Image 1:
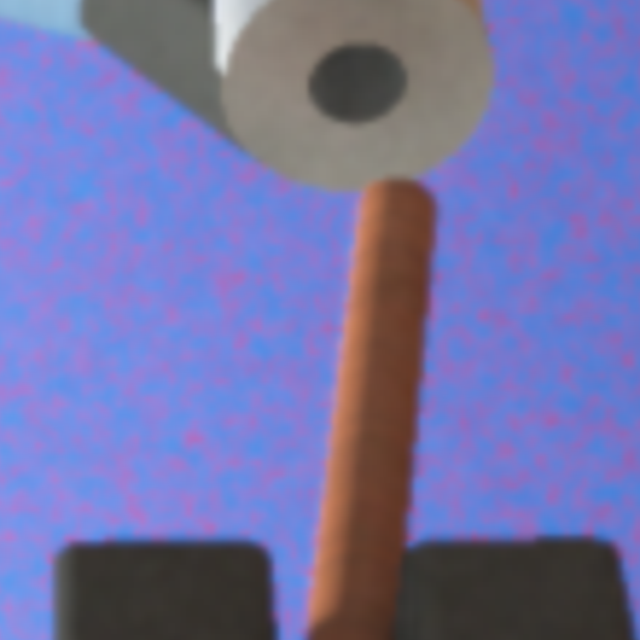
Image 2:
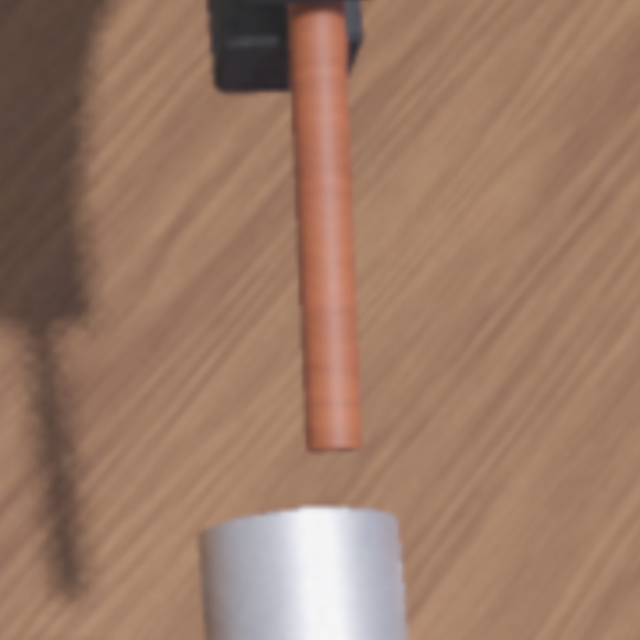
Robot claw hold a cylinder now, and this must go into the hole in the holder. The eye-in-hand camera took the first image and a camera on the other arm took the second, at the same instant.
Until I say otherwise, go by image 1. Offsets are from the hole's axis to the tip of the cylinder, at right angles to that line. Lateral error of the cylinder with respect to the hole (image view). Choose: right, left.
Right
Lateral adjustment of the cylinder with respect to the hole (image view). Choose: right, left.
Left
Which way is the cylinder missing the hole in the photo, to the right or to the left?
It's missing it to the right.
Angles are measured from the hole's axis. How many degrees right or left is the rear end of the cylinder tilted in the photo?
9° left.
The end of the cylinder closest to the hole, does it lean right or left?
It leans right.
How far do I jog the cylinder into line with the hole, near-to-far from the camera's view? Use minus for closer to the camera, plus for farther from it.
-4.0 mm
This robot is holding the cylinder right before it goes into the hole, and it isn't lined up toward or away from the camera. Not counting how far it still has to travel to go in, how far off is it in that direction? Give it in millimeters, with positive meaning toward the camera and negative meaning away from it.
-4.0 mm
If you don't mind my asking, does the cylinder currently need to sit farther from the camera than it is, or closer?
closer
